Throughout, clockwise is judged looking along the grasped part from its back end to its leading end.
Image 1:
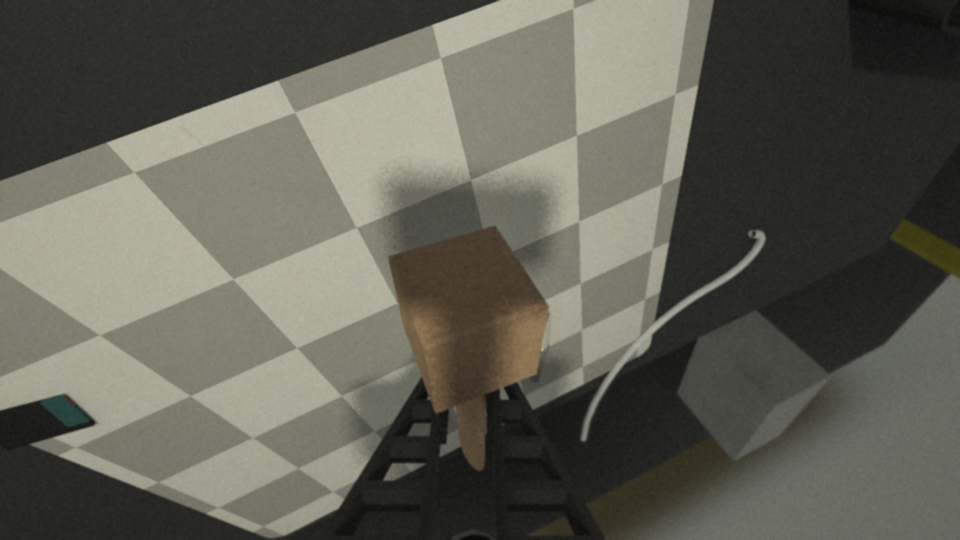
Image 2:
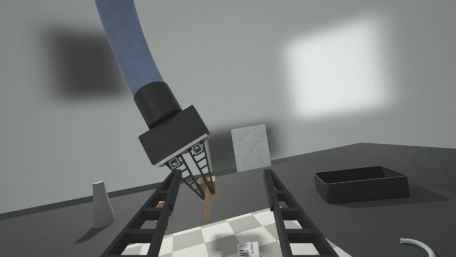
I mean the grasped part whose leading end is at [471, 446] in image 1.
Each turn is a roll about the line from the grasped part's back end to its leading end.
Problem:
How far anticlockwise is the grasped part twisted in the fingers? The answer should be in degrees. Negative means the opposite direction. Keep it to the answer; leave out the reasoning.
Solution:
22.9
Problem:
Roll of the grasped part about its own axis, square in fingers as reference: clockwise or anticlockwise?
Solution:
anticlockwise
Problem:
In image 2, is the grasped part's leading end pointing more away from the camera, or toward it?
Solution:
toward
